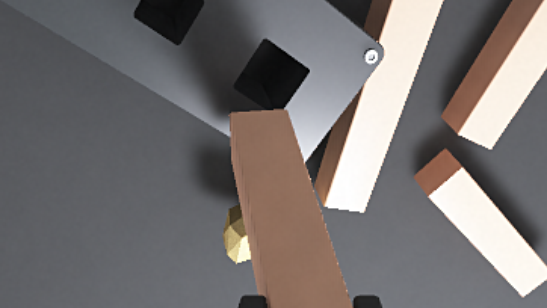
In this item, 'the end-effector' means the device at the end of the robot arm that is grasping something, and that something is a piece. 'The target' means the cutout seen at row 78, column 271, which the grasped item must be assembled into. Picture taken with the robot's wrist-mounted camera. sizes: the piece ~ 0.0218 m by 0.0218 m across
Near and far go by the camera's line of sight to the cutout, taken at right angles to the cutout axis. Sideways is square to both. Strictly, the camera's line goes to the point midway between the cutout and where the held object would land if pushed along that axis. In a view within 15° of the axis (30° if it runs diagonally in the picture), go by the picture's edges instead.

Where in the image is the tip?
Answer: (259, 136)
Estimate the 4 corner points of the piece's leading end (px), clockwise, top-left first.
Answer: (229, 112), (287, 108), (286, 158), (231, 162)
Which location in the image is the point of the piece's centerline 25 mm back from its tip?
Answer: (269, 175)
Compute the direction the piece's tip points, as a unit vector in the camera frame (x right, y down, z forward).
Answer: [-0.19, -0.73, 0.65]
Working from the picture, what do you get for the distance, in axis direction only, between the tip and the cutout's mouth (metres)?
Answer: 0.0150
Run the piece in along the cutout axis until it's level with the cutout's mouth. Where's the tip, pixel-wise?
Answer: (252, 120)
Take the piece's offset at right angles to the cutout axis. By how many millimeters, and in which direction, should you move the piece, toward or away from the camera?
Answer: 12.1 mm toward the camera
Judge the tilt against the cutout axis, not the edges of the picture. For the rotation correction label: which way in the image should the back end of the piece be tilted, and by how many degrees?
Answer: Right, 4°
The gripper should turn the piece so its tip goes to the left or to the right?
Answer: So the tip goes to the left.
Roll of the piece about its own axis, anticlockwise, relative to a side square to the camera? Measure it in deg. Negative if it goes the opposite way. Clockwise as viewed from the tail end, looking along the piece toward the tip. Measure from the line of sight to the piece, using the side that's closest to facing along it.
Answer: -12
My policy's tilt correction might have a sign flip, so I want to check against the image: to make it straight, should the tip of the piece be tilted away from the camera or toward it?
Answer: The tip should be tilted away from the camera.
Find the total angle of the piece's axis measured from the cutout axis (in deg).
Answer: 9
